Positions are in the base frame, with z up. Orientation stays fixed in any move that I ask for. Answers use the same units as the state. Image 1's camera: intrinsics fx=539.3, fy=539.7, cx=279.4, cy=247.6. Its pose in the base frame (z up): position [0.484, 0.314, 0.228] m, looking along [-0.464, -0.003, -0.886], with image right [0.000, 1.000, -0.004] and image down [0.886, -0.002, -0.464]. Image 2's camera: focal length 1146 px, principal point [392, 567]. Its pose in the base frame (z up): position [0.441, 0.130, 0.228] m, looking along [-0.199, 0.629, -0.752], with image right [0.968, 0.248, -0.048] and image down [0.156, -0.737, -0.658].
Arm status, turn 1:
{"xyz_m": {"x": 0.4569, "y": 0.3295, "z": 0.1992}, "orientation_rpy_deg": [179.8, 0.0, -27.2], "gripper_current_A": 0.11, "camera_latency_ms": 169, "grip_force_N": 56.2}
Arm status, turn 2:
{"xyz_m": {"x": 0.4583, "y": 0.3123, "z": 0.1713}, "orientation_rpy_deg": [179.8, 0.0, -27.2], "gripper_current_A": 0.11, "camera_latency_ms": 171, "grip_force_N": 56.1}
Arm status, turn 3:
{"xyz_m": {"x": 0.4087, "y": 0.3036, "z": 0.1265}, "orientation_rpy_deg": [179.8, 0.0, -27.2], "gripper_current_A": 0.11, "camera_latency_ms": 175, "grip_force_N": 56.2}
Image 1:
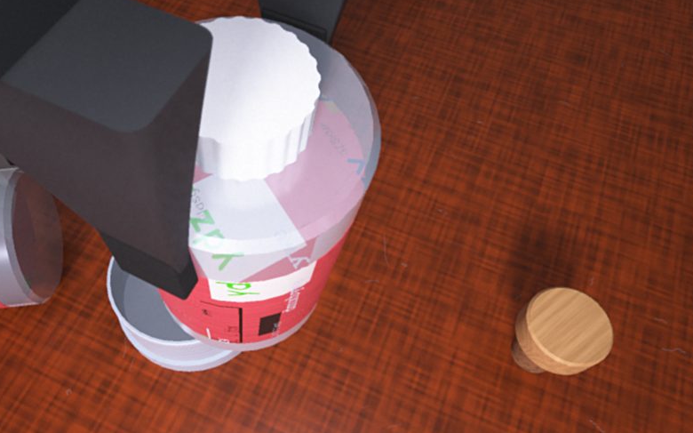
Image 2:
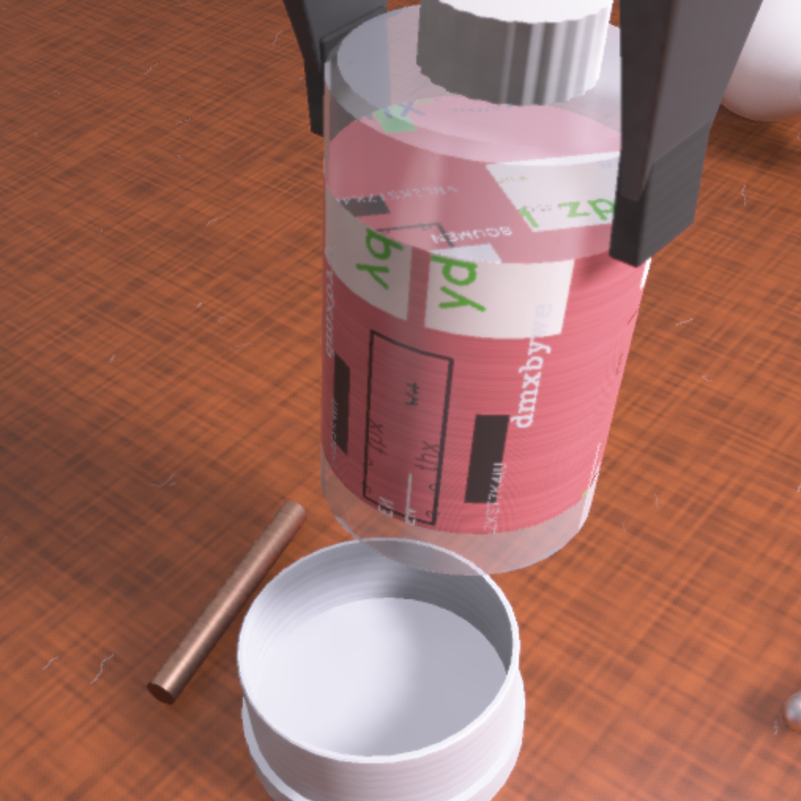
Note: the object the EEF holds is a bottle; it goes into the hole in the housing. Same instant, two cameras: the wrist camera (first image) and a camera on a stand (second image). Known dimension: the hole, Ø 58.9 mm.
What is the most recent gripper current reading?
0.11 A

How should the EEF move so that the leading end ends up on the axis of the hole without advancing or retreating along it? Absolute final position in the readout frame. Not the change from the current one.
{"x": 0.3967, "y": 0.2781, "z": 0.1265}

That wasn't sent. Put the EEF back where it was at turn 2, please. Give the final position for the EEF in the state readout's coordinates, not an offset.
{"x": 0.4583, "y": 0.3123, "z": 0.1713}
